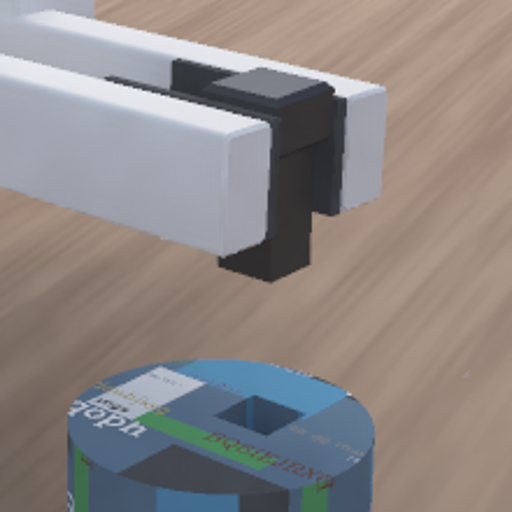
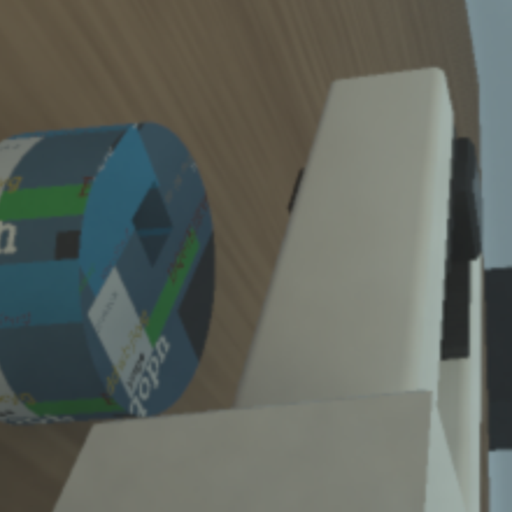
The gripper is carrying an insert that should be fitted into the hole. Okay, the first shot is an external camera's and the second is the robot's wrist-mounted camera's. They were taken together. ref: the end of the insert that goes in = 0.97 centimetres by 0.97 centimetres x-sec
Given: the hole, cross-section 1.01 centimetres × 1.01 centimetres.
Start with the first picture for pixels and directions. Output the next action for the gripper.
It's lined up and straight, so guide it straight in.
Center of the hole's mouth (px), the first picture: (260,415)
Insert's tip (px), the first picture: (263,265)
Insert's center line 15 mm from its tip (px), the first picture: (266,169)
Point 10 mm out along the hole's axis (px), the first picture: (261,353)
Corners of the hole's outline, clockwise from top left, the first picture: (213,415), (254,394), (307,414), (266,436)
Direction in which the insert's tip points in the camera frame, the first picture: [0.01, 0.96, 0.27]
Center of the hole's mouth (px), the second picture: (153,223)
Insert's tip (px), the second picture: (301,211)
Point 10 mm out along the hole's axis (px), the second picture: (214,218)
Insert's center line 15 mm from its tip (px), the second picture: (394,204)
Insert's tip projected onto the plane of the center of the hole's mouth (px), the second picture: (153,223)
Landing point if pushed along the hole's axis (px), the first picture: (260,415)
